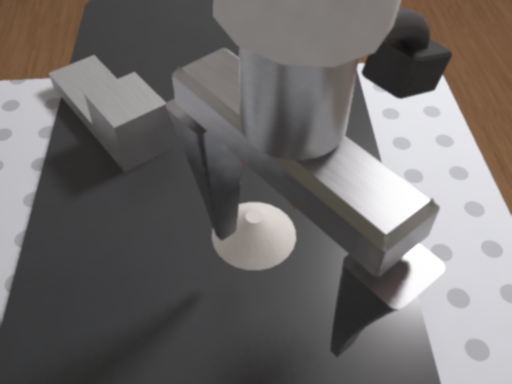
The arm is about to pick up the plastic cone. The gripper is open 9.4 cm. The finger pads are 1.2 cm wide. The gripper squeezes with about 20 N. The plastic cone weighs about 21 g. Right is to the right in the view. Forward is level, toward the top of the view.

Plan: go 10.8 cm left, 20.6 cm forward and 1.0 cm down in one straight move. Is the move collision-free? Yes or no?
No
